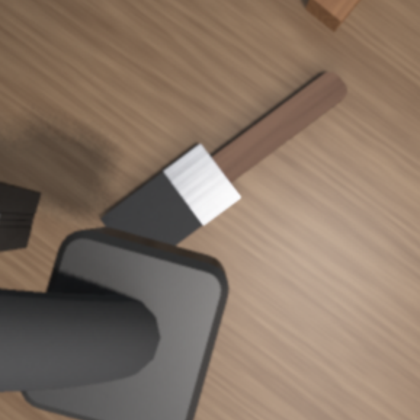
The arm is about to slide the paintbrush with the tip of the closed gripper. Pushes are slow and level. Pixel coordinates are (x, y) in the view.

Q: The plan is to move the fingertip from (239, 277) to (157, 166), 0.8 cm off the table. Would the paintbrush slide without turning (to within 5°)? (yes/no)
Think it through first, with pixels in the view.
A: In the view, it goes mostly up.
The center of mass is at (215, 174).
The push's line passes left of the center of mass.
Pushing up, left of the center of mass, turns it clockwise.
Answer: no
